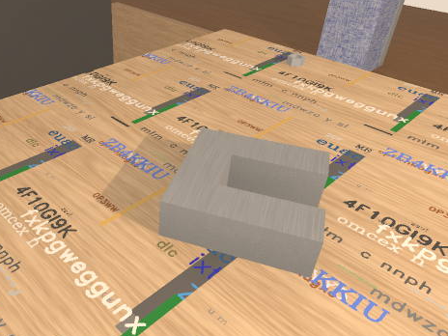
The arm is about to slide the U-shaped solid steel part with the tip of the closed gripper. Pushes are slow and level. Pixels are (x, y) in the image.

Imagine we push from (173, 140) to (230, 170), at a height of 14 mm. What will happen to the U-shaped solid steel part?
It slides, and turns clockwise by about 15° (seen from above).
